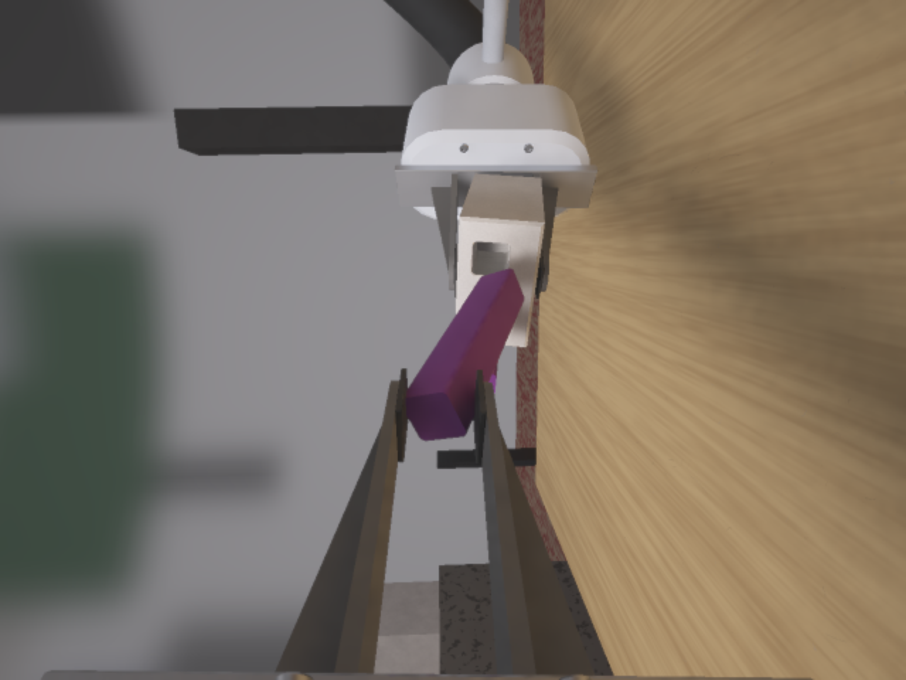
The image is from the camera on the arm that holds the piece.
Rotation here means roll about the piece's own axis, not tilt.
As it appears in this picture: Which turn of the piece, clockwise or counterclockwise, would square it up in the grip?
clockwise
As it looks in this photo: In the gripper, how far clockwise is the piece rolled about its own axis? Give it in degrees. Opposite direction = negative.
-27
